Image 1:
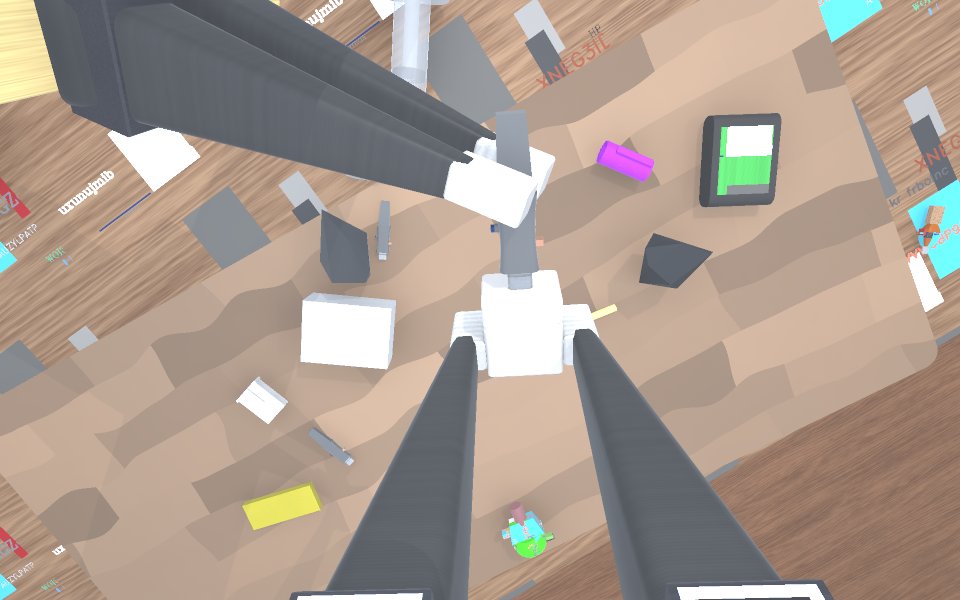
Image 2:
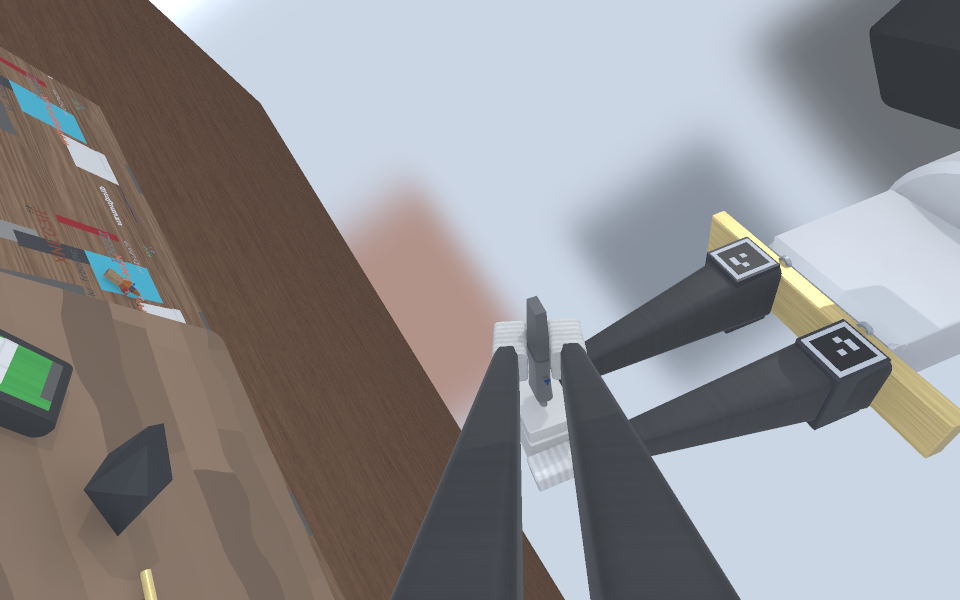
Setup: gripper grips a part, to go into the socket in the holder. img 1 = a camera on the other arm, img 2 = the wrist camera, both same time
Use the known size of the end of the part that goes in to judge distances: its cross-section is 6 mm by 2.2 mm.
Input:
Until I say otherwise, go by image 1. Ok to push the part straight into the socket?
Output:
Yes. It's lined up and straight, so guide it straight in.

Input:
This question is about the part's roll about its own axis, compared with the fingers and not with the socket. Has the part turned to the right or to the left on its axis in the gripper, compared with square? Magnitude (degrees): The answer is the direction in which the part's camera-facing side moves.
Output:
20 deg right
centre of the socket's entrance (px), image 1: (520, 286)
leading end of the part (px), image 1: (520, 286)
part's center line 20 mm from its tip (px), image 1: (516, 211)
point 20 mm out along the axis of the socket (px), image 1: (516, 212)
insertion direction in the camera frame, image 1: [0.09, 0.84, 0.54]
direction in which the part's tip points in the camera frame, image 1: [0.09, 0.84, 0.54]
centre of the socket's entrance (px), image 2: (541, 398)
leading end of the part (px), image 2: (541, 398)
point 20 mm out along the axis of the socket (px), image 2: (539, 359)
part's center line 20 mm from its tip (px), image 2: (538, 358)
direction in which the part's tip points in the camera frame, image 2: [0.12, 0.69, 0.71]
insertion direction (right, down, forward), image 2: [0.11, 0.69, 0.71]
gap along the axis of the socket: 0.2 mm
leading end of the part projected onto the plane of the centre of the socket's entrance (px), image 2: (541, 398)
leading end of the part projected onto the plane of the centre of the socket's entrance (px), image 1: (520, 286)
